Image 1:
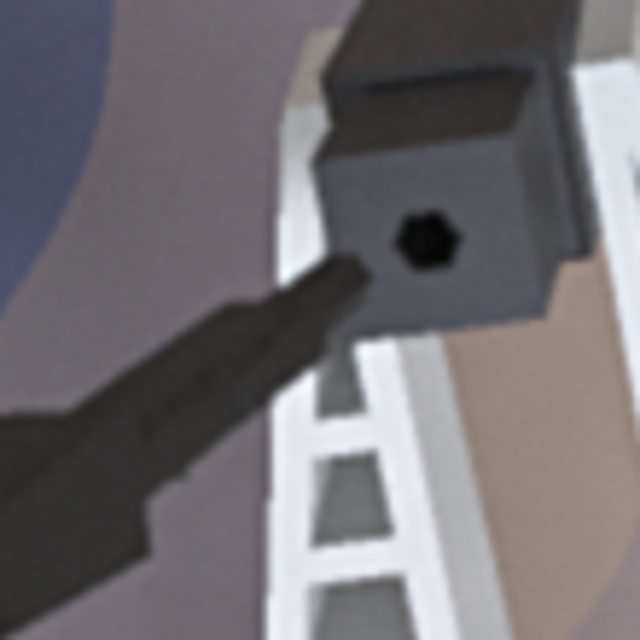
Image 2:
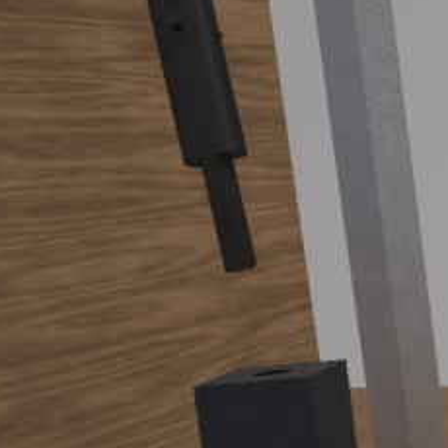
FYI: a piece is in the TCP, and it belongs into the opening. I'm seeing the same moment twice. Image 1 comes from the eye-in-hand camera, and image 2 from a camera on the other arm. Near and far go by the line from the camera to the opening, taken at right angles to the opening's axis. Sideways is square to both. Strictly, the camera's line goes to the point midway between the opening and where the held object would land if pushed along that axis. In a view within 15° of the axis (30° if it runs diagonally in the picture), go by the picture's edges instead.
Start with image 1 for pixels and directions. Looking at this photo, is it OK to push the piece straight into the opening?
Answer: Not yet. Swing the piece's tail end 11 degrees to the right, pivoting on its leading end. Twist it 2 degrees anticlockwise, as seen from its tail end. Move the piece 3.6 mm to the right. Then slide it straight in.
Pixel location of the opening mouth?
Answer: (427,241)
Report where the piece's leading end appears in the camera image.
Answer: (345,279)
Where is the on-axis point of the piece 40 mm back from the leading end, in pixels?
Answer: (68,483)
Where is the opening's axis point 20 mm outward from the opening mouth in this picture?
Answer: (379,362)
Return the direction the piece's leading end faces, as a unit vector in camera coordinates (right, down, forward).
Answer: [0.18, -0.14, 0.97]
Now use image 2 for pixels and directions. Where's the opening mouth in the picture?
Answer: (272,372)
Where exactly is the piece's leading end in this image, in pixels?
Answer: (241,269)
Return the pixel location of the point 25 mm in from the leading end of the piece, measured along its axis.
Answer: (191,52)
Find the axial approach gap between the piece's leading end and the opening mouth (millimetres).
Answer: 11.6 mm
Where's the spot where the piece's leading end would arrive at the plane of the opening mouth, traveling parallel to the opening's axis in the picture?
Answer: (255,371)
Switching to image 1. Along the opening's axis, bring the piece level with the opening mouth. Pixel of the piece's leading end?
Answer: (374,214)
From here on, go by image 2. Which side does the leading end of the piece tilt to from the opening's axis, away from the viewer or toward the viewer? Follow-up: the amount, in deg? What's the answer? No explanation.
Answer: toward, 10 degrees
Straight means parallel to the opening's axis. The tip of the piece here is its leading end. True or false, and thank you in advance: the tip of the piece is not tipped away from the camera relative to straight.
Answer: True
